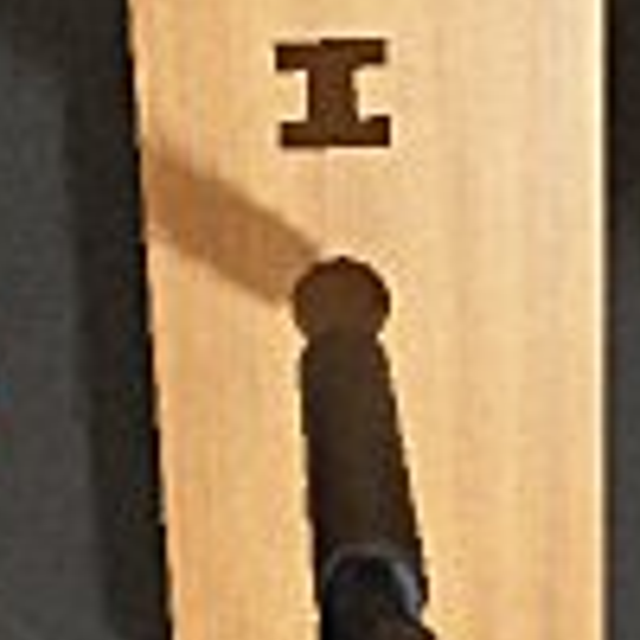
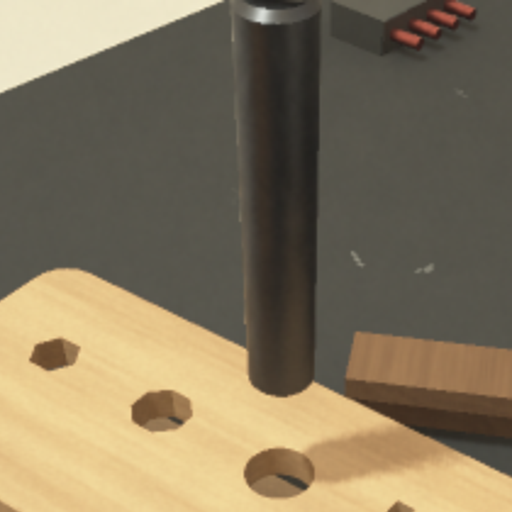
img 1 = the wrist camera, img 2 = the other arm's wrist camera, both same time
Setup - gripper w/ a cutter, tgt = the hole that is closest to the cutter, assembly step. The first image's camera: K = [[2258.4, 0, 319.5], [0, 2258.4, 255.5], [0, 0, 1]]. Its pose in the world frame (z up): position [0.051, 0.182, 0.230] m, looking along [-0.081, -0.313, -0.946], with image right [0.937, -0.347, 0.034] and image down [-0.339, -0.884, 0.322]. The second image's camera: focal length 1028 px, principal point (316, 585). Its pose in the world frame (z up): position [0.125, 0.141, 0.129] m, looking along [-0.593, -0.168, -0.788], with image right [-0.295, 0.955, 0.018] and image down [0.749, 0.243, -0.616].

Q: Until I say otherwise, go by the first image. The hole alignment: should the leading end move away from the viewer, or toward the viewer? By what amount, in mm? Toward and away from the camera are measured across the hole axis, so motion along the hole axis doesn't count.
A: 0.3 mm away
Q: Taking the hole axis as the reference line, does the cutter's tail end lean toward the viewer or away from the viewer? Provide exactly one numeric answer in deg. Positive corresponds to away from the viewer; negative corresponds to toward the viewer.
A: 0
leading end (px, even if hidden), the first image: (343, 365)
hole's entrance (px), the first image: (340, 304)
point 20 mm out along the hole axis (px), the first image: (350, 384)
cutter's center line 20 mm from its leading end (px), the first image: (354, 457)
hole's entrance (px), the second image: (279, 472)
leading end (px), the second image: (281, 379)
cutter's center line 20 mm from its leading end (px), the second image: (279, 233)
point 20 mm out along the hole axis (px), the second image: (277, 354)
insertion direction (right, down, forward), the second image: [-0.02, 0.62, 0.79]
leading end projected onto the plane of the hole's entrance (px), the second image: (282, 471)
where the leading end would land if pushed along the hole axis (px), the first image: (335, 302)
